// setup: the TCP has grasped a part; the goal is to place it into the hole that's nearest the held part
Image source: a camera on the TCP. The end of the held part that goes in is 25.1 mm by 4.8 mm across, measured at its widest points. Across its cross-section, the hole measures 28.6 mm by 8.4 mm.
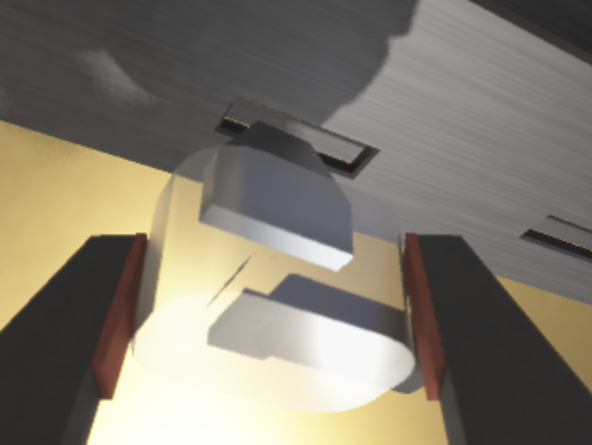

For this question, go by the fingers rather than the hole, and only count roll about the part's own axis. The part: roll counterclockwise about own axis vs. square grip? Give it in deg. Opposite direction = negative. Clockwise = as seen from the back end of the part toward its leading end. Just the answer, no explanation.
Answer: -31
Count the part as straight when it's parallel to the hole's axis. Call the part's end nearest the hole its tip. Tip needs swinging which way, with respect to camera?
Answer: Toward the camera.
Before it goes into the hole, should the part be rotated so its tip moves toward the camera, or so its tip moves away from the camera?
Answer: It should be rotated so its tip moves toward the camera.
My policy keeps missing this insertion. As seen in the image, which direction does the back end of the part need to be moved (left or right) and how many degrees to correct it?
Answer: Right, 2 degrees
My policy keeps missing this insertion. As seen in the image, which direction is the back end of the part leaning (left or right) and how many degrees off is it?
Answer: Left, 2 degrees
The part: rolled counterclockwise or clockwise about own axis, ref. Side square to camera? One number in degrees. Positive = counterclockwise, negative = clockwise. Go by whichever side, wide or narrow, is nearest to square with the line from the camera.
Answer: -28
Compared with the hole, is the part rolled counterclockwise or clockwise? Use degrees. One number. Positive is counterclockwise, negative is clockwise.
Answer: -1
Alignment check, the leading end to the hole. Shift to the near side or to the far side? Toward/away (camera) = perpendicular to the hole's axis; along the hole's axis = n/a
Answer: Far side
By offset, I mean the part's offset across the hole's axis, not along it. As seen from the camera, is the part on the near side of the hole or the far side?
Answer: near
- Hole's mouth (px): (299, 140)
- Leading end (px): (281, 135)
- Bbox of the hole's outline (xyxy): [218, 99, 375, 177]
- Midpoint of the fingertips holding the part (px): (276, 249)
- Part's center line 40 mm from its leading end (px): (275, 331)
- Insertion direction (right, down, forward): [-0.04, -0.83, 0.55]
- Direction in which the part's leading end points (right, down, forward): [0.00, -0.81, 0.59]
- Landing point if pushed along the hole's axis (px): (281, 122)
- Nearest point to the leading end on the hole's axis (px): (299, 152)
